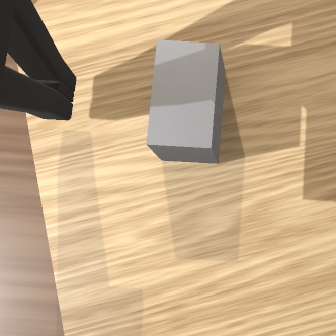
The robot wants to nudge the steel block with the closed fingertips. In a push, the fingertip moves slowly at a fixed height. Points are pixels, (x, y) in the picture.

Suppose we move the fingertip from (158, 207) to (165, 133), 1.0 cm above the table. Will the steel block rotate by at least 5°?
Yes
